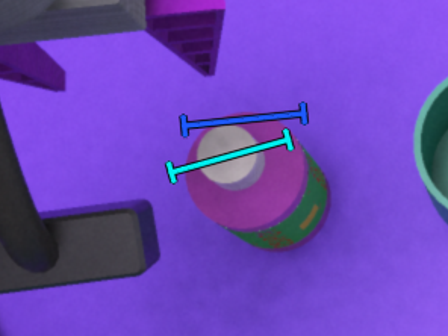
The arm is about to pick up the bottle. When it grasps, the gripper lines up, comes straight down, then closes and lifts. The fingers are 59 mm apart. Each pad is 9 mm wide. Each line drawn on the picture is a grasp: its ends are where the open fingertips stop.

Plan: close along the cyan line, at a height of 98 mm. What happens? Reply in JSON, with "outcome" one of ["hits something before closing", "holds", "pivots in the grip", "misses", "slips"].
{"outcome": "holds"}
